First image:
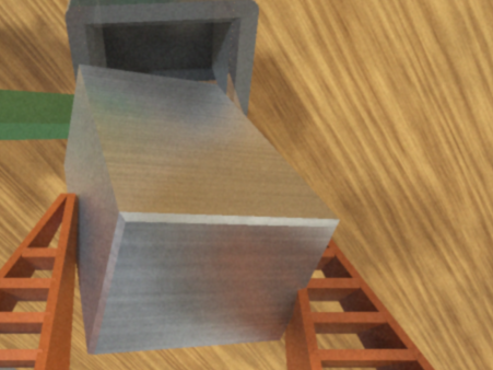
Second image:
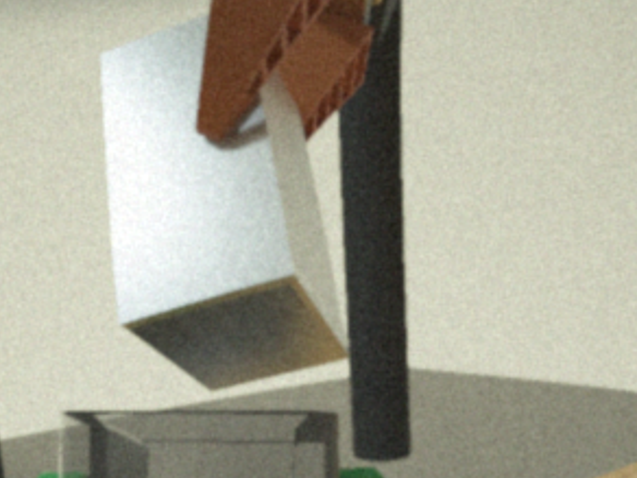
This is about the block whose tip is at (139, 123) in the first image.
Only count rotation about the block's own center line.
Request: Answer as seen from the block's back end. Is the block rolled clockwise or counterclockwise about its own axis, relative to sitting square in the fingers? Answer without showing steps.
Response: clockwise

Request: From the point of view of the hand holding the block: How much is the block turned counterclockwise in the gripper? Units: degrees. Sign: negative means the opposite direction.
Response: -14

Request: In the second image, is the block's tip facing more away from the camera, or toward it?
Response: toward
